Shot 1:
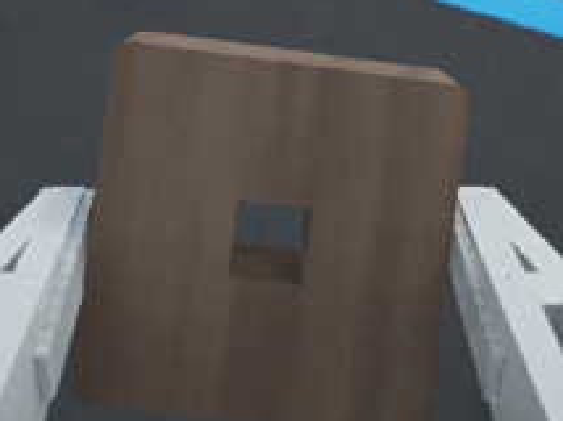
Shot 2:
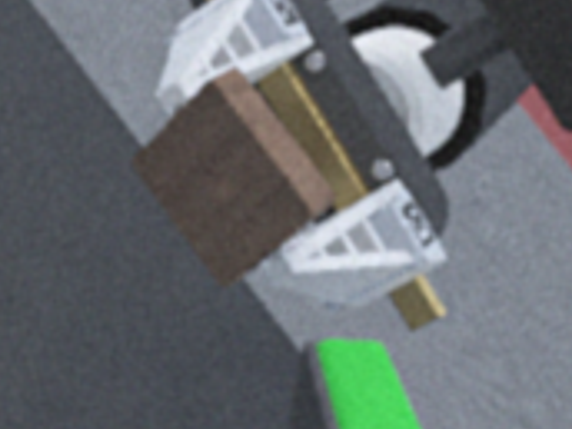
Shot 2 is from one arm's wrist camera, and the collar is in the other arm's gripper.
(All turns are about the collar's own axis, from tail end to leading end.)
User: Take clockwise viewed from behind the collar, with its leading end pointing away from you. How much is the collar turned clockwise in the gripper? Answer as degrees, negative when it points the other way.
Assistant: 8

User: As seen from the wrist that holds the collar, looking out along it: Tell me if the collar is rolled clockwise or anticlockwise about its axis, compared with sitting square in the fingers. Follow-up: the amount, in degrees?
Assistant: clockwise, 8°
